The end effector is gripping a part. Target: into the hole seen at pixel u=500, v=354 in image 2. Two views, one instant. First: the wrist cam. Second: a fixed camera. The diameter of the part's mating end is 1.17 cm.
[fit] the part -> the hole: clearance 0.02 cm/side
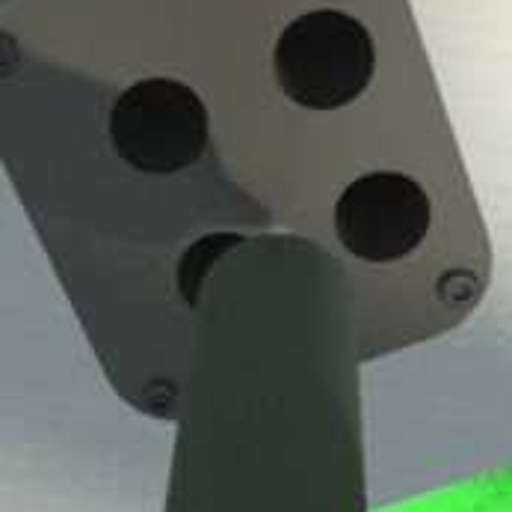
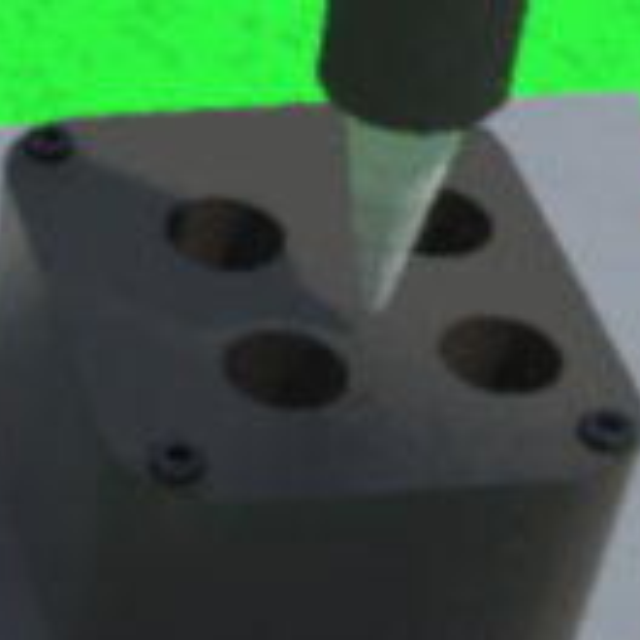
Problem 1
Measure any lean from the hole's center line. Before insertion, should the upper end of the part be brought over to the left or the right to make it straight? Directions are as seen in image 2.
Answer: right
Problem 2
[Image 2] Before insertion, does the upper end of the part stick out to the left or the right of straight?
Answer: left
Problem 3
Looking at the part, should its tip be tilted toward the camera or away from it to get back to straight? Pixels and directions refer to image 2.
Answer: away
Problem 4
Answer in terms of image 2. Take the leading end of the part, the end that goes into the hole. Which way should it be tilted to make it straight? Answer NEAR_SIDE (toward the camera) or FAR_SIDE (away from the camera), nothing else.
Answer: FAR_SIDE
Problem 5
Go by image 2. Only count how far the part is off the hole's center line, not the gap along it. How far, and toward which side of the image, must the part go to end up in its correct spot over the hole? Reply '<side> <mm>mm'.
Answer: right 12.8mm
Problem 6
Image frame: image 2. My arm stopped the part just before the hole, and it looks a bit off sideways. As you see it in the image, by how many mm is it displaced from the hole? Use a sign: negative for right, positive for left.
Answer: +12.8 mm
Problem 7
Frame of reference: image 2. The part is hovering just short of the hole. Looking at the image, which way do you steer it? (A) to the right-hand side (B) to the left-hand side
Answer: A
